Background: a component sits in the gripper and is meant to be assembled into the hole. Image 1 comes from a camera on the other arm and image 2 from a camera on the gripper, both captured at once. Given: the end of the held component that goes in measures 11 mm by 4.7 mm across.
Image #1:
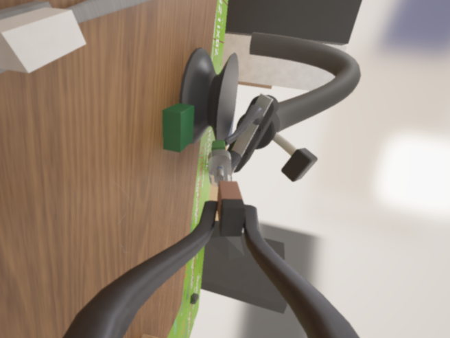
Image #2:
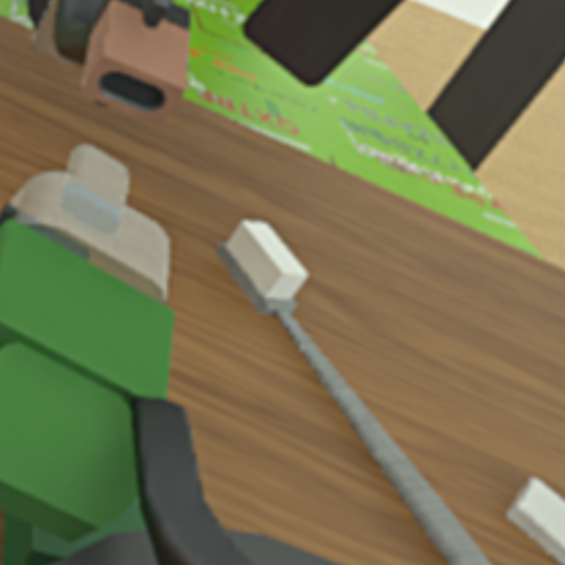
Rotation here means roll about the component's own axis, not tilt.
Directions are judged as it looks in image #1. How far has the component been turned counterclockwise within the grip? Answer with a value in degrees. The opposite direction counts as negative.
28.0

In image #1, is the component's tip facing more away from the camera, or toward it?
toward

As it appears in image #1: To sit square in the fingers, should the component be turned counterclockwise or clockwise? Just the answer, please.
clockwise
